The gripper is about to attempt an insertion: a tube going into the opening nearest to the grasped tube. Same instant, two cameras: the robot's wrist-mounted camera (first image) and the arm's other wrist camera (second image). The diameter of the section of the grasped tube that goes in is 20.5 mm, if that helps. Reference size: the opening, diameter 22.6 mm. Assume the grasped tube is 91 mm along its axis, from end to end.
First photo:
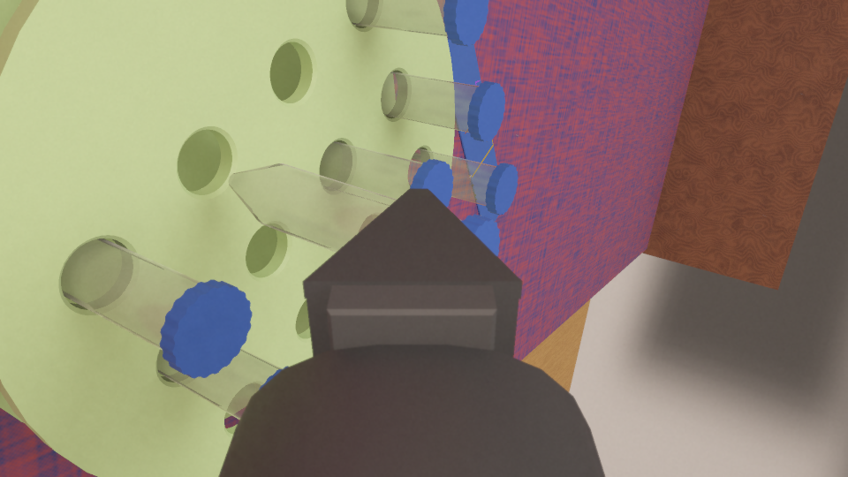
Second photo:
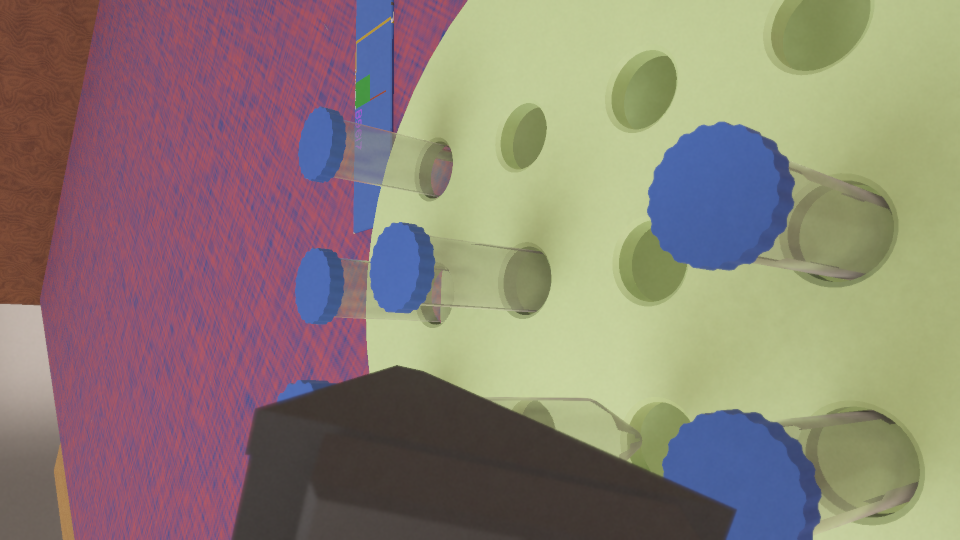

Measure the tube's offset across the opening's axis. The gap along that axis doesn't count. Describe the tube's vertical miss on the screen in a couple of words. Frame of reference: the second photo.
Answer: Too far up
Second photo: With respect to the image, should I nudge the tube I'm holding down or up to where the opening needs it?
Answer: down
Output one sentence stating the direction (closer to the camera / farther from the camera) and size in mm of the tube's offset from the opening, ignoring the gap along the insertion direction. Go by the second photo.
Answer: The tube is 2 mm closer to the camera.
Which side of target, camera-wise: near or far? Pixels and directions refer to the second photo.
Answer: Near.
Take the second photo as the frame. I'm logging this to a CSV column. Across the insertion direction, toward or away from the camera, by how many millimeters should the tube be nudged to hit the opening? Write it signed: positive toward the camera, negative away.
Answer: -2
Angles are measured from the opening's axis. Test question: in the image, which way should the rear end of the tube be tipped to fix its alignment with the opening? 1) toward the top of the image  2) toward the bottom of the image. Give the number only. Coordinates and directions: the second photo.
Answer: 2
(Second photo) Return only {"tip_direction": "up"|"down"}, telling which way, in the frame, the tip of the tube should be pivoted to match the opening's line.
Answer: {"tip_direction": "up"}
